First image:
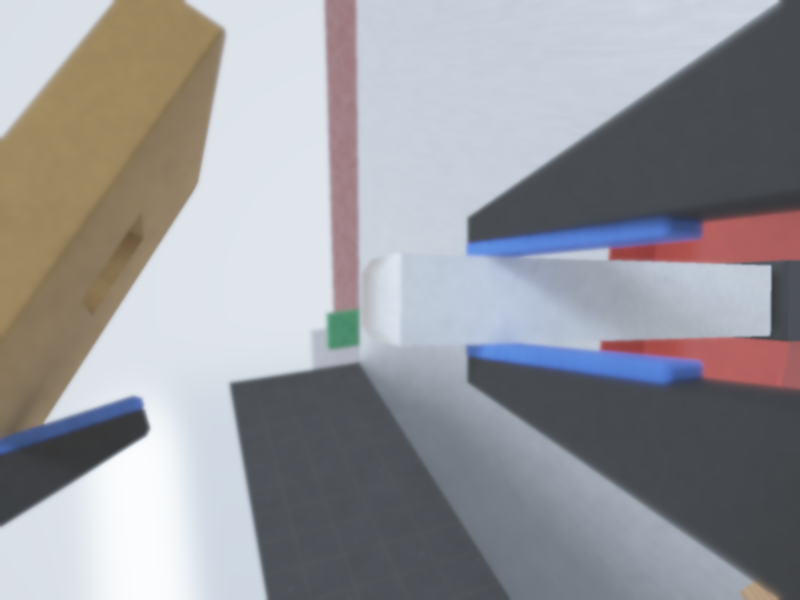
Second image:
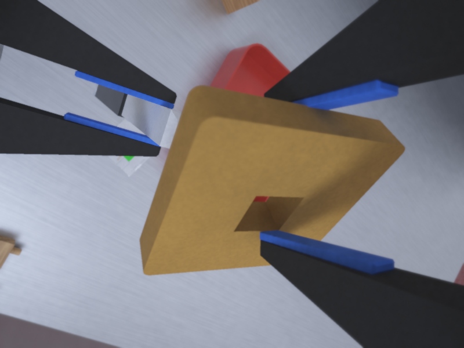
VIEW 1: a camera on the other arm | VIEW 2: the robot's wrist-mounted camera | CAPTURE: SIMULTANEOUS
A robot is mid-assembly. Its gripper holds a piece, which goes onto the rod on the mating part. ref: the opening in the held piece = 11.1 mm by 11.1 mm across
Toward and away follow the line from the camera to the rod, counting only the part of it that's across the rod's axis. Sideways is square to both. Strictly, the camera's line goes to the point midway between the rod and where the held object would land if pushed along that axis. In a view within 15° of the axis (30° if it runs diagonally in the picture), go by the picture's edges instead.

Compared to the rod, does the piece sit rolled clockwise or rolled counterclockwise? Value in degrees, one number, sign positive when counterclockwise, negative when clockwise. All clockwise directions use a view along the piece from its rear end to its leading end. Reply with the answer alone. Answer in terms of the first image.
11
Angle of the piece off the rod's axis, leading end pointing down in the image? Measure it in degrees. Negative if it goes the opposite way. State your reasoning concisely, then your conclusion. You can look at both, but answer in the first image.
Leading end at (115, 266)
10 mm back along its center line: (25, 220)
If it were straight, that would be at (10, 264)
The difference has a component of 45.2 px up in the image
At about 9.37 px/mm, that's 45.2 / 9.37 = 4.8 mm
Its rear end leans asin(4.8 / 10) = 29° that way, so its leading end points down in the image
Final answer: 29
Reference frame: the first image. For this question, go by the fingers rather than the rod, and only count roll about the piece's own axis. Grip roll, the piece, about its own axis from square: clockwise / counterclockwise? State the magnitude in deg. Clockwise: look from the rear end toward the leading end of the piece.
3° clockwise
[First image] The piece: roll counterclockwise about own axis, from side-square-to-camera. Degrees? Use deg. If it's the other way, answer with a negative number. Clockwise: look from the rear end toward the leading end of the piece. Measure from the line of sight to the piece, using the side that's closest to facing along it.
9
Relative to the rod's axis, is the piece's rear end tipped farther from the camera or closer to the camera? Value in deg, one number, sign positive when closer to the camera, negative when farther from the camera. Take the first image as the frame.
-4
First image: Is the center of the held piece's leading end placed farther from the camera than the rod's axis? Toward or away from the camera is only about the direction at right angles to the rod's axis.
yes
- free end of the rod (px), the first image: (369, 299)
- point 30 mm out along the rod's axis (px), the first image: (78, 298)
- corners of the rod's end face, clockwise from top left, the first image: (362, 272), (379, 270), (378, 328), (361, 325)
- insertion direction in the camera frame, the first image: [0.94, 0.00, 0.35]
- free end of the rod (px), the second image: (184, 134)
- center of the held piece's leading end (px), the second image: (255, 184)
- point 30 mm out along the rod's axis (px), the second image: (237, 164)
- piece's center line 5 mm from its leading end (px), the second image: (263, 202)
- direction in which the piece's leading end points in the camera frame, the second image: [-0.28, -0.72, 0.64]
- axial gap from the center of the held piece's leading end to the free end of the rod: 27.5 mm
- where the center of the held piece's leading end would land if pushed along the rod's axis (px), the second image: (205, 153)
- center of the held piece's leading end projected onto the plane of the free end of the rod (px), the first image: (351, 271)
